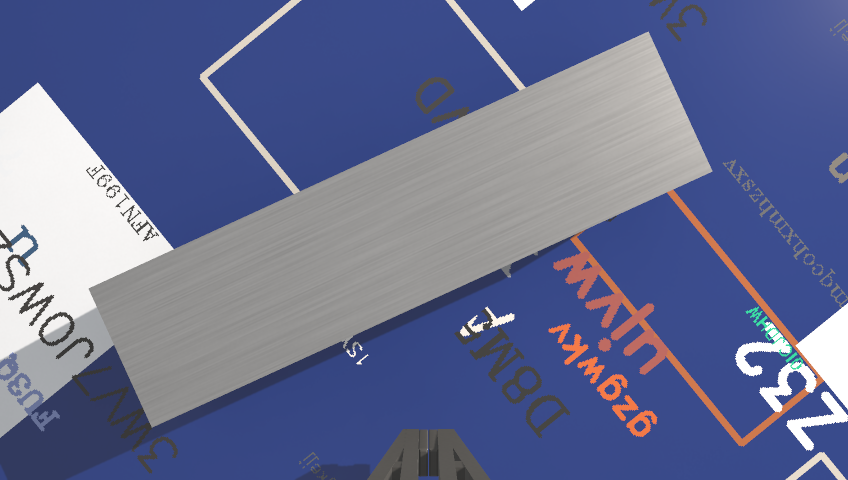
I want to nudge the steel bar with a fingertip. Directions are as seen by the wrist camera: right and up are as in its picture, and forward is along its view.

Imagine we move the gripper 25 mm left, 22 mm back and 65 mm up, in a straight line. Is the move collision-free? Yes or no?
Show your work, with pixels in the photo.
Path of the gripper's tip: [428, 441] to [320, 191]
Height above the table: 13 mm to 35 mm
After 31 mm, a finger hits the steel bar at [353, 334].
Answer: No
